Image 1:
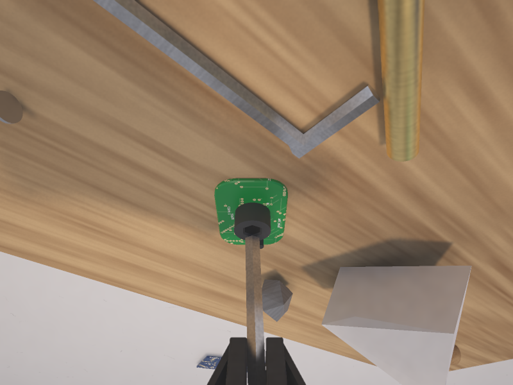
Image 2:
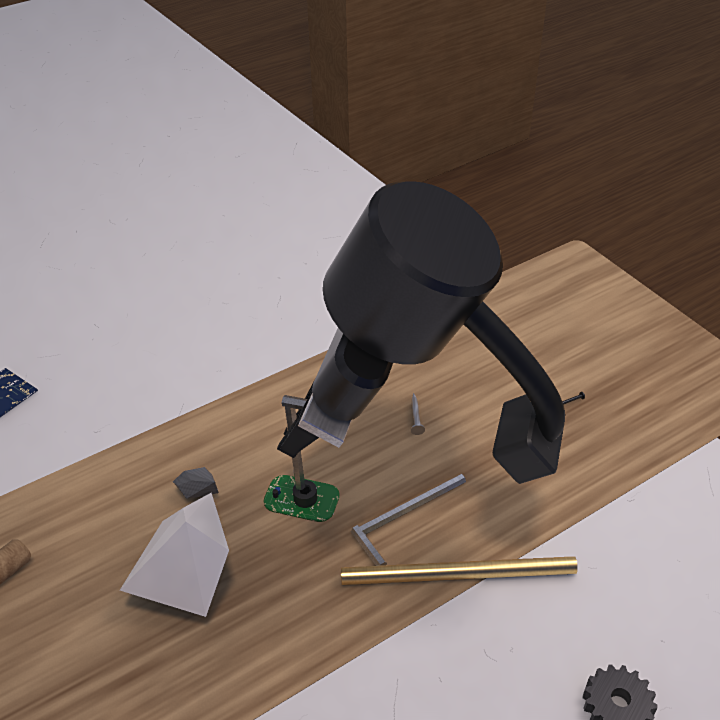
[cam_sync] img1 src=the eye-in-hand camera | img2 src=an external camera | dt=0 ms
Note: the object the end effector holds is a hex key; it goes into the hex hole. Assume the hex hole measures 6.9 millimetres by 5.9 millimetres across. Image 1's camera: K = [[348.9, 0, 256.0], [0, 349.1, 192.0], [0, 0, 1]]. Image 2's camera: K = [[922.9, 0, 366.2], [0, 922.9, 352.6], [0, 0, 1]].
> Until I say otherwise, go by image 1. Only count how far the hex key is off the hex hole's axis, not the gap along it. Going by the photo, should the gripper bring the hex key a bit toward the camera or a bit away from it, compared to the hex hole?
A bit toward the camera, 2.6 mm.

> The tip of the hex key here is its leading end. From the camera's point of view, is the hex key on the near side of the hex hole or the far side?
The far side.

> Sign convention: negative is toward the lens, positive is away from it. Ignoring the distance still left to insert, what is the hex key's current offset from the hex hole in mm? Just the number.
2.6

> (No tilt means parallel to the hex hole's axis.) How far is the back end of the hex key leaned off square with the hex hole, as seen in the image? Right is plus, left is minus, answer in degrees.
2°

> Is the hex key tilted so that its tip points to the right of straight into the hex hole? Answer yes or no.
no
